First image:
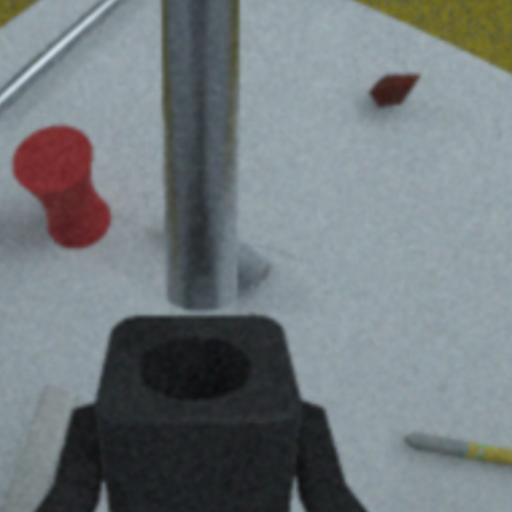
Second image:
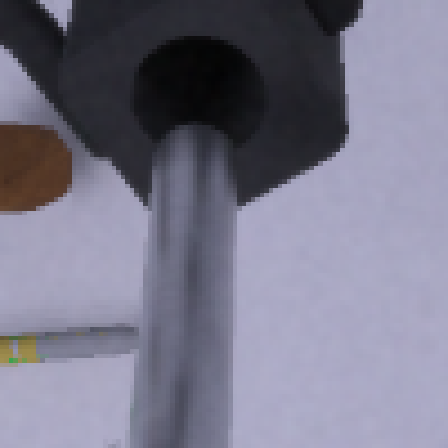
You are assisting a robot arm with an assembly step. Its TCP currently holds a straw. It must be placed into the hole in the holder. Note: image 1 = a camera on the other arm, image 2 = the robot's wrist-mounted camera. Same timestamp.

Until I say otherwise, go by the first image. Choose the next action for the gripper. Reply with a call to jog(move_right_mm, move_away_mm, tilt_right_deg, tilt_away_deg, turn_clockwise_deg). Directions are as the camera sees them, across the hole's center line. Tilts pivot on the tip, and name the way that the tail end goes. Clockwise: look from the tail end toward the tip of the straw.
jog(-0.9, -1.3, 0, 0, 0)
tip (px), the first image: [201, 294]
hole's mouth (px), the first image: [195, 366]
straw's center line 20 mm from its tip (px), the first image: [200, 143]
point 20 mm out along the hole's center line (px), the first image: [193, 230]
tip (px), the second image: [196, 161]
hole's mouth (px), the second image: [199, 98]
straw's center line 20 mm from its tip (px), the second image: [190, 268]
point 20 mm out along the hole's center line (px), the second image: [194, 196]
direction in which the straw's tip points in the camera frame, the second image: [0.00, -0.68, 0.73]
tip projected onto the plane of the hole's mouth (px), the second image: [199, 112]
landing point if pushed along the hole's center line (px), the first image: [201, 361]
